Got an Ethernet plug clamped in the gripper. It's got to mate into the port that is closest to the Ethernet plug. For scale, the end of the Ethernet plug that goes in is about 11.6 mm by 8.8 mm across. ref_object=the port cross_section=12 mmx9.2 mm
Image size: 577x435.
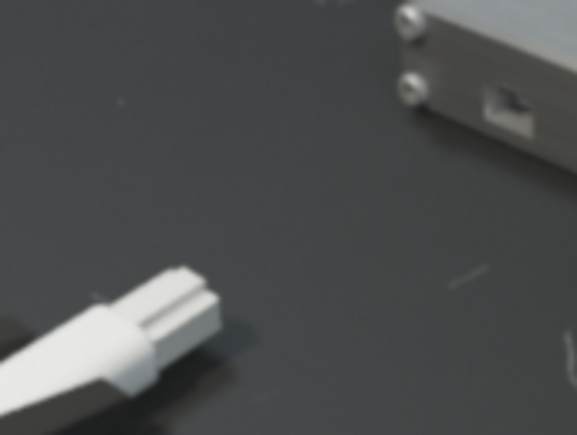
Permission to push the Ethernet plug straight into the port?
Not yet. Tilt the Ethernet plug's rear end 2° toward the top of the picture, pivoting on its tip. Turn it 4° counterclockwise, as seen from its rear end. Move the Ethernet plug 0.7 mm toward the top of the picture and 0.7 mm to the near side. Then push it straight in.
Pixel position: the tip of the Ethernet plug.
(196, 298)
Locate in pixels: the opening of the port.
(508, 113)
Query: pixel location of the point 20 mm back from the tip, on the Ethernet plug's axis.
(103, 358)
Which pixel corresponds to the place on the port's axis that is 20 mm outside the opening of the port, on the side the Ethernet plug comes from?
(442, 151)
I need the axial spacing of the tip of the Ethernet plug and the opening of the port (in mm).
82.0
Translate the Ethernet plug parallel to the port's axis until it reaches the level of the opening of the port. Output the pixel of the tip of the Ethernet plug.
(508, 117)
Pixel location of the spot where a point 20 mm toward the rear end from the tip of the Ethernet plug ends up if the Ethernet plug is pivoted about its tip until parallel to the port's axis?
(101, 354)
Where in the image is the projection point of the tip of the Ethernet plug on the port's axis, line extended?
(196, 294)
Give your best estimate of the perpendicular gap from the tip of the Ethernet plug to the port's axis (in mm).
1.0
